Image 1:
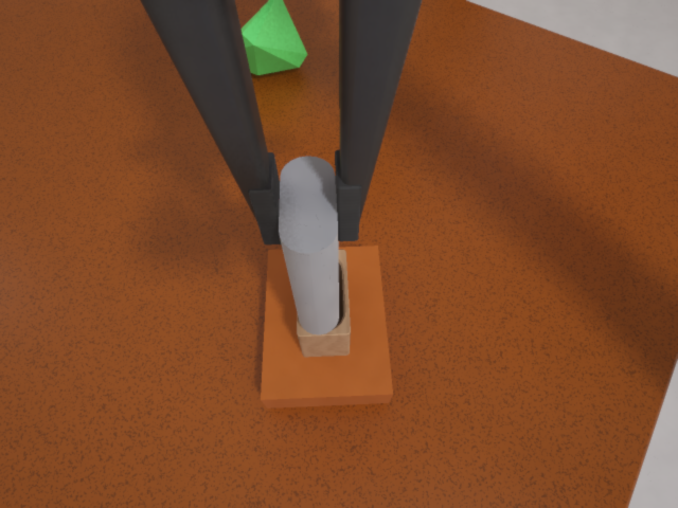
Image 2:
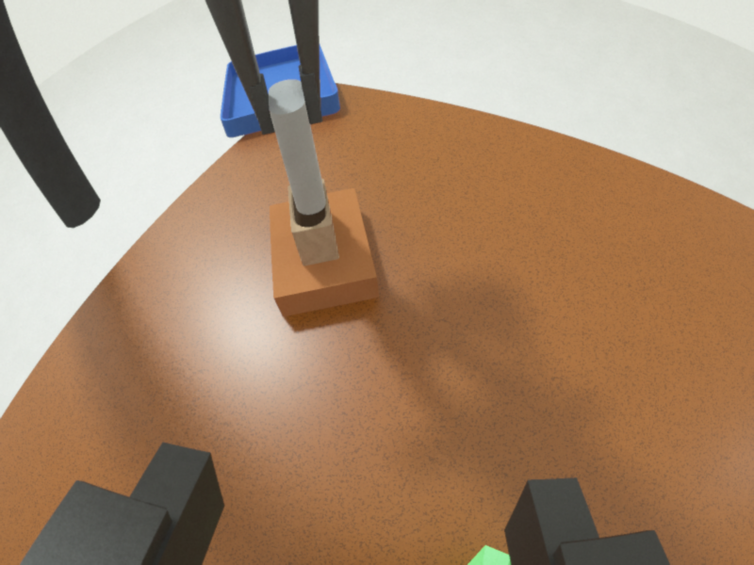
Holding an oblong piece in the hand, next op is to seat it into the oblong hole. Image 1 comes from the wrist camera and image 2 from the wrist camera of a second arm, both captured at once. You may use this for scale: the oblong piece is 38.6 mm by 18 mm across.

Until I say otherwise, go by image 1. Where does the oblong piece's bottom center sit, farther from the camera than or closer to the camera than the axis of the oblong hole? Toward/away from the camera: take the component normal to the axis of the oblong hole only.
closer
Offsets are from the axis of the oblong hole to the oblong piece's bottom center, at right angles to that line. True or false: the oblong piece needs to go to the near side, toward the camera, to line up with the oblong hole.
False
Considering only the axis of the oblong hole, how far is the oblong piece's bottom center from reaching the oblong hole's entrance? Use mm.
4.6 mm
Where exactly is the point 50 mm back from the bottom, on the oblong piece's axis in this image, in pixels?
[311, 234]
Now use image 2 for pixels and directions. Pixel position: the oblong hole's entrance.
[308, 203]
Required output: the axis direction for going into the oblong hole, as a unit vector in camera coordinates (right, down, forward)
[0.07, 0.59, 0.81]
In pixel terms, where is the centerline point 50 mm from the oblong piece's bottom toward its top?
[293, 125]
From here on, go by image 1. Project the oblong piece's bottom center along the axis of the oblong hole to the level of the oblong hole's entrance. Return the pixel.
[318, 298]
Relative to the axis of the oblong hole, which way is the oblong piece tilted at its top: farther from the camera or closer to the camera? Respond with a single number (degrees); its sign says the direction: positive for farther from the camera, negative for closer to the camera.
0
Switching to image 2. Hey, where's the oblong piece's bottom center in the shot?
[309, 193]
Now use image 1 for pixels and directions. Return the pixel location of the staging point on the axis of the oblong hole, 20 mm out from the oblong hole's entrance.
[320, 270]
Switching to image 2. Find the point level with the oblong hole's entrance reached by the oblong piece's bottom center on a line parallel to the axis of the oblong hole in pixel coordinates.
[310, 198]
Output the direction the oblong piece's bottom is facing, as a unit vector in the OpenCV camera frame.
[0.07, 0.58, 0.81]
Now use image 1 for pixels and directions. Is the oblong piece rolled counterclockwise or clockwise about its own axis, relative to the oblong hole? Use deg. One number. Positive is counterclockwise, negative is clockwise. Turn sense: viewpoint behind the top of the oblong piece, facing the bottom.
0
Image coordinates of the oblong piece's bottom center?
[318, 294]
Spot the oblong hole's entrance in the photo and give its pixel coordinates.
[322, 290]
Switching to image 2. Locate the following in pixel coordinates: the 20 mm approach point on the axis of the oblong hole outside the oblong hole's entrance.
[302, 179]
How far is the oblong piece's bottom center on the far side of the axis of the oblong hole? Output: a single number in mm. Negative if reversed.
4.2
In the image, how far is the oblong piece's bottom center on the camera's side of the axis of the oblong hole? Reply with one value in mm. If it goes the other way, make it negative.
-4.2
